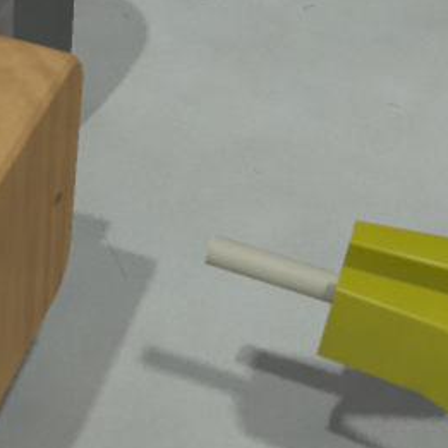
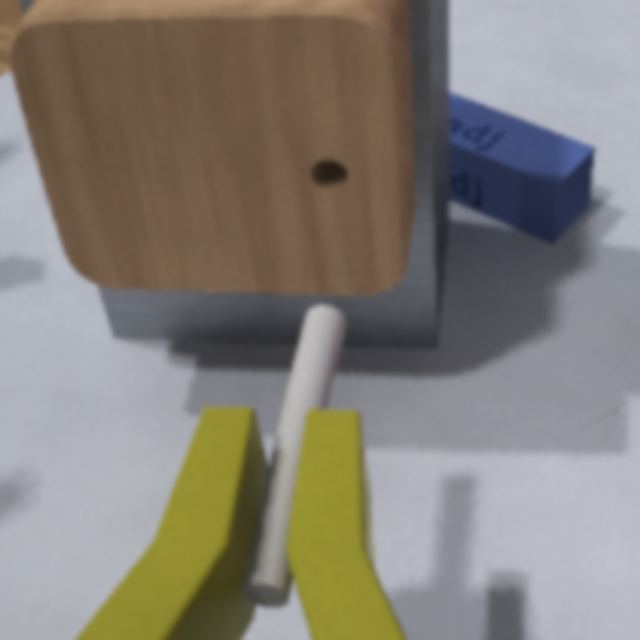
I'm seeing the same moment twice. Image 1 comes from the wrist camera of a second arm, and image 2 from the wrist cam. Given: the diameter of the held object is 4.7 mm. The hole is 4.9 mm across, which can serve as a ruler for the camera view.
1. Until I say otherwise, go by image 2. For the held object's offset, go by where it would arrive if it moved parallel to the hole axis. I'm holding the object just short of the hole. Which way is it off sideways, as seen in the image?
Right.
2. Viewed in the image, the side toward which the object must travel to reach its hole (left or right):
Left
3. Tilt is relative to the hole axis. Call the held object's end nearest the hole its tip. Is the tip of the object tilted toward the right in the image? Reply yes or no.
yes
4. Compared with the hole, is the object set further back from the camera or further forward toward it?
Further back
